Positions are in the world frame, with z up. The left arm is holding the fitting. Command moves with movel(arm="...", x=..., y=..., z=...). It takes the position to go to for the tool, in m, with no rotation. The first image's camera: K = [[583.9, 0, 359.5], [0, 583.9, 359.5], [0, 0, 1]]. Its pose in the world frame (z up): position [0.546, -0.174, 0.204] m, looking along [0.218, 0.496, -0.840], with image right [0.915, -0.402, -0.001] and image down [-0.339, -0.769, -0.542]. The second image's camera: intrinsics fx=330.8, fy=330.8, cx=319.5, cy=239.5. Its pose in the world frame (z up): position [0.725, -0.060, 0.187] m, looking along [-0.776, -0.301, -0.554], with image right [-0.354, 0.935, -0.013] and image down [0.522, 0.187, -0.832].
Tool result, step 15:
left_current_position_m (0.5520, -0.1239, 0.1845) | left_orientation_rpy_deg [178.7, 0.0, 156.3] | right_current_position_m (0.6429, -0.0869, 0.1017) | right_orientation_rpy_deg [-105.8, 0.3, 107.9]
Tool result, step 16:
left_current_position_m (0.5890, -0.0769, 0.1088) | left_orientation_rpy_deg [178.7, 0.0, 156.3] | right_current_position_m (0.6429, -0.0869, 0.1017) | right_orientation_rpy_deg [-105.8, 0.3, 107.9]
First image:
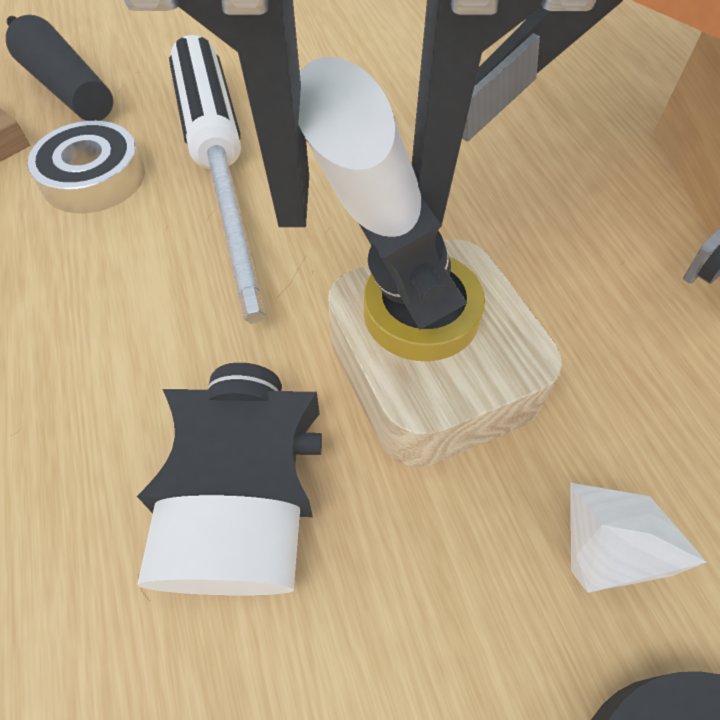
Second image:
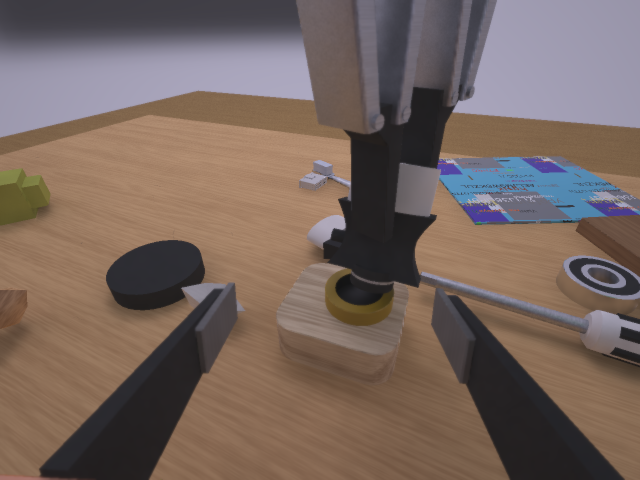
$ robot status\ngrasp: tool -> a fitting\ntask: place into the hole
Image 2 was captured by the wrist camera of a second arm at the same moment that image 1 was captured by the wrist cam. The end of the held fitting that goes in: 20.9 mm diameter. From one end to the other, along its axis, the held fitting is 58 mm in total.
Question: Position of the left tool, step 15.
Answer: (0.5520, -0.1239, 0.1845)
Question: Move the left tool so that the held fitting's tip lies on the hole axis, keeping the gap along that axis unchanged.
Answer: movel(arm="left", x=0.5896, y=-0.0822, z=0.1088)
